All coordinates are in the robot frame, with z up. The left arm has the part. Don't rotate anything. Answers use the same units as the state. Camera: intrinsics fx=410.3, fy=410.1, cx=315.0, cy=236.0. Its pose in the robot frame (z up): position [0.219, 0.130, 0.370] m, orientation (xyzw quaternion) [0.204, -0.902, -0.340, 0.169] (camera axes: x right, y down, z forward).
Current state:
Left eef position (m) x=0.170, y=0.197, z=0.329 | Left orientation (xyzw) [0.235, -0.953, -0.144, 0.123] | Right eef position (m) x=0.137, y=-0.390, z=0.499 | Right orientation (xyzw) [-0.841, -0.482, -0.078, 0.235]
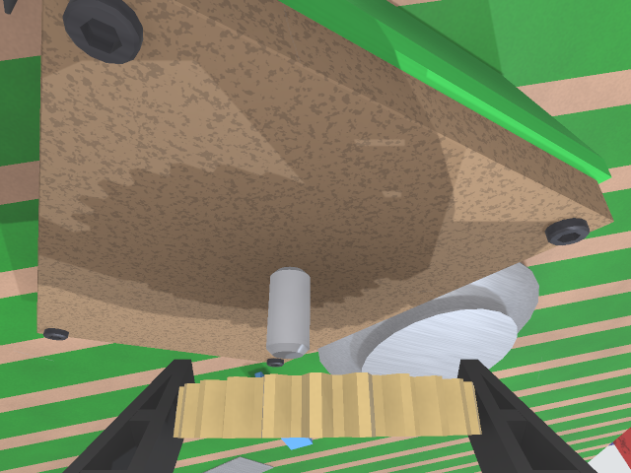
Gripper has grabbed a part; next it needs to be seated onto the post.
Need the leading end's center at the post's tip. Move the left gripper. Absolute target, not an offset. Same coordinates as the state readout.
x=0.179, y=0.195, z=0.323
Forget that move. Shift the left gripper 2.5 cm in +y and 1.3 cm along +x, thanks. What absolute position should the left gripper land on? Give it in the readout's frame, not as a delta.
x=0.183, y=0.222, z=0.329
